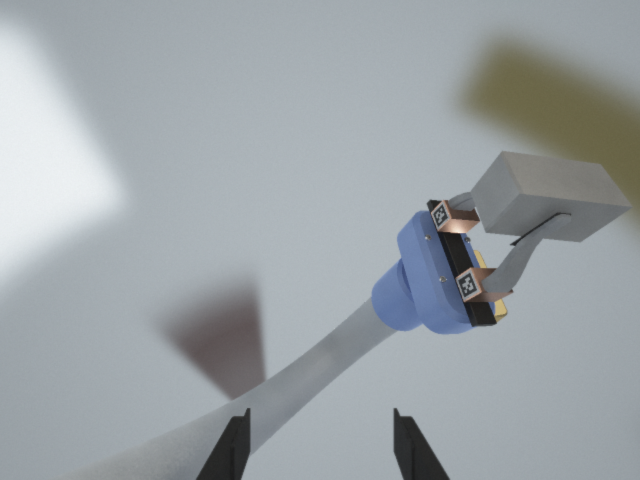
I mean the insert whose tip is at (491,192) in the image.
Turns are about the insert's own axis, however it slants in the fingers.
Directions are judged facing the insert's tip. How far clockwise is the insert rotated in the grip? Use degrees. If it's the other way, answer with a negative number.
-3
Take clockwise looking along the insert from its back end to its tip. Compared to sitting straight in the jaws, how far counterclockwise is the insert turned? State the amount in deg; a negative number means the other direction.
-3
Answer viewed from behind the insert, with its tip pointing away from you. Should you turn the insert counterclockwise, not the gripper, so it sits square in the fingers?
Yes
